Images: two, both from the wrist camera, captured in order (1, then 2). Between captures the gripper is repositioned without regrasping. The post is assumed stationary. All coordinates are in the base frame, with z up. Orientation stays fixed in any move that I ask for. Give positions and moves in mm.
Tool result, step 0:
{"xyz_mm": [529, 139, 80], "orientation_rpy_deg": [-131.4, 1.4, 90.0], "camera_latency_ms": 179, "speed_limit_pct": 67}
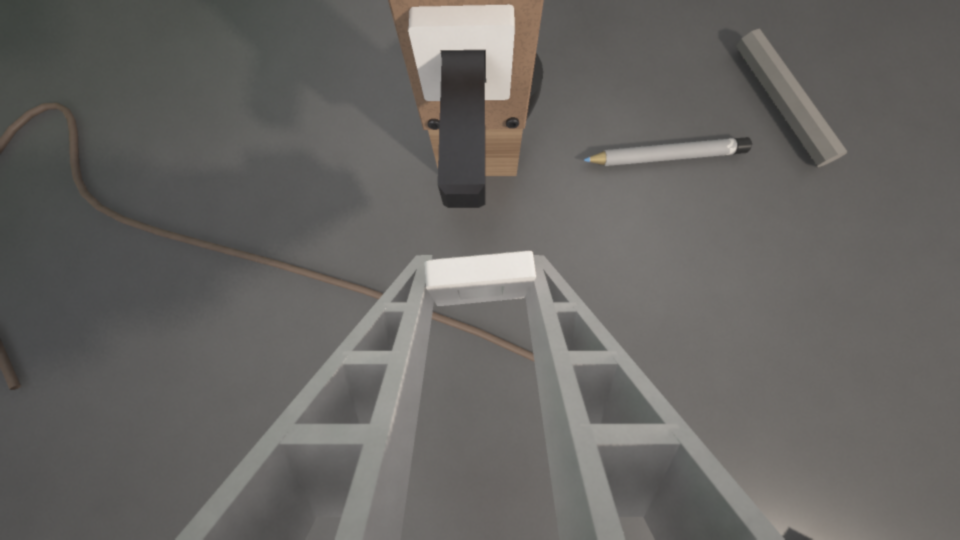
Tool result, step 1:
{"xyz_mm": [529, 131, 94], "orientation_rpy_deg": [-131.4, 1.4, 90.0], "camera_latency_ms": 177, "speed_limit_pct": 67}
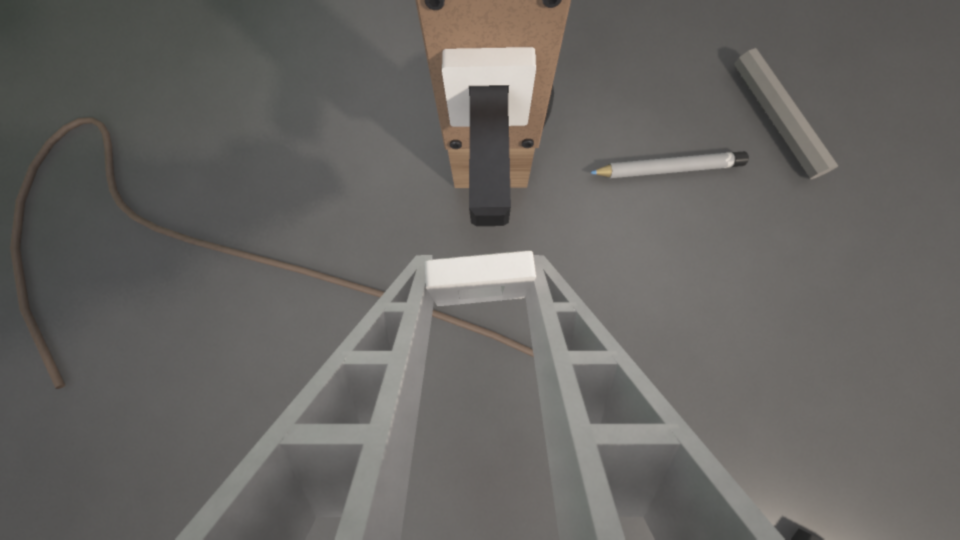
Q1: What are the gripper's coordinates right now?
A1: [529, 131, 94]

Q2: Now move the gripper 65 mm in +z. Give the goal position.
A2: [529, 131, 159]

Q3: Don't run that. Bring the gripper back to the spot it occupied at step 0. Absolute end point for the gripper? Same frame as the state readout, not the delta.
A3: [529, 139, 80]
